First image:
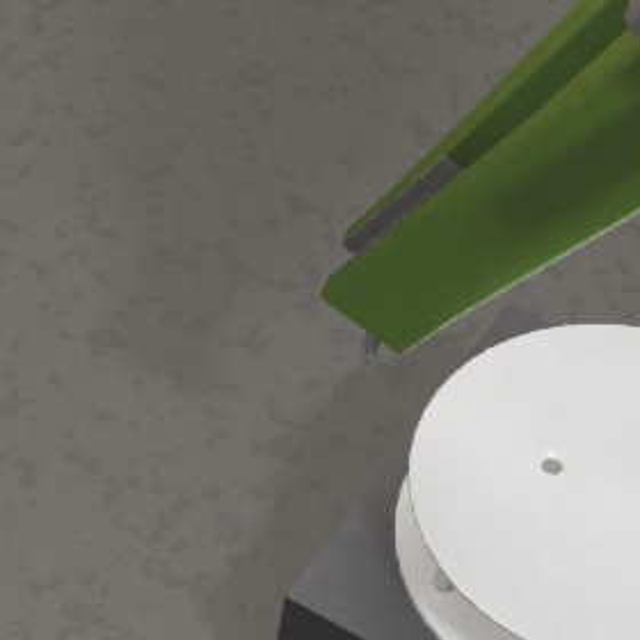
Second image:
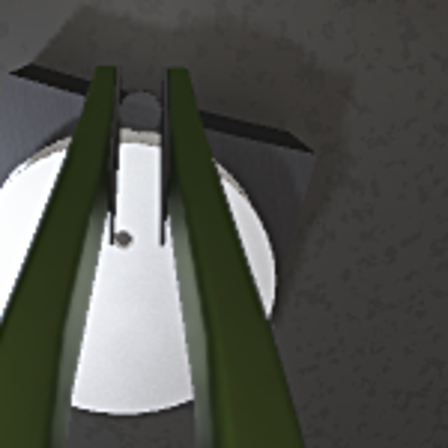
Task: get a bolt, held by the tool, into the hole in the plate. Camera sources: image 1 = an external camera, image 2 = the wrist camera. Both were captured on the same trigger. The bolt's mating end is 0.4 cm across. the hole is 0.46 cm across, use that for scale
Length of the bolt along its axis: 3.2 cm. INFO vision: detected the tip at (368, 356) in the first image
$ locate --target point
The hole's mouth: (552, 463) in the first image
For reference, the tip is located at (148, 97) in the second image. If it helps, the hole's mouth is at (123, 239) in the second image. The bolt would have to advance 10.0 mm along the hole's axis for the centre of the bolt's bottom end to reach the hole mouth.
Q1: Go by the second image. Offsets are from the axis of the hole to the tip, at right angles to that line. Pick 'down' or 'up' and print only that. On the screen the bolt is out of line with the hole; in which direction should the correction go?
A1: down

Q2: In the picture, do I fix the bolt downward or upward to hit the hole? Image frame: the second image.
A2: Fix it downward in the picture.
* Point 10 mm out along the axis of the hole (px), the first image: (562, 434)
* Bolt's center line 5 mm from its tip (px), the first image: (370, 342)
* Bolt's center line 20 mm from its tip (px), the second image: (143, 105)
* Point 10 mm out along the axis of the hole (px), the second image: (122, 251)
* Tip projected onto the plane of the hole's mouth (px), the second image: (147, 93)
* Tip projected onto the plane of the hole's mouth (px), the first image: (362, 386)
